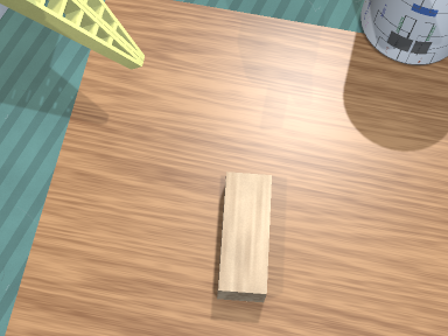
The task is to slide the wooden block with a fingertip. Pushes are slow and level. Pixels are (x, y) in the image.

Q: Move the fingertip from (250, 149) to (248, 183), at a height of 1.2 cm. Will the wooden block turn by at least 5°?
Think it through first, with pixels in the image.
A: In the image, it goes mostly down.
The center of mass is at (244, 236).
The push's line passes through the center of mass.
Pushing down, through the center of mass, slides it with almost no turn.
Answer: No.
